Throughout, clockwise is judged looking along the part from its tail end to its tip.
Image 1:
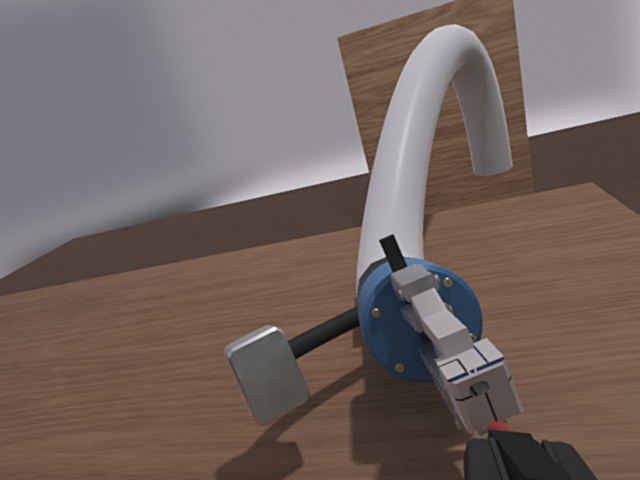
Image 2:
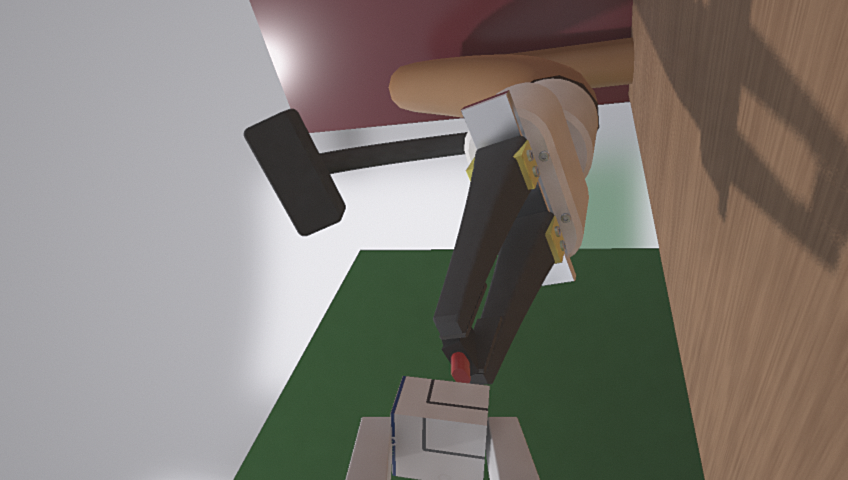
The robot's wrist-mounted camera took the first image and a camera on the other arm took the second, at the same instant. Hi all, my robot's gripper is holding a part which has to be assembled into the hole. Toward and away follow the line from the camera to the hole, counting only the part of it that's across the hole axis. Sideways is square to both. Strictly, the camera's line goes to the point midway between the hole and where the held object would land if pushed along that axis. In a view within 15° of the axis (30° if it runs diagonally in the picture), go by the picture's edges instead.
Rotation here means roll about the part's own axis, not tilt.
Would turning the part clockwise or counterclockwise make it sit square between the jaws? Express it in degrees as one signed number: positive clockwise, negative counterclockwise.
-6
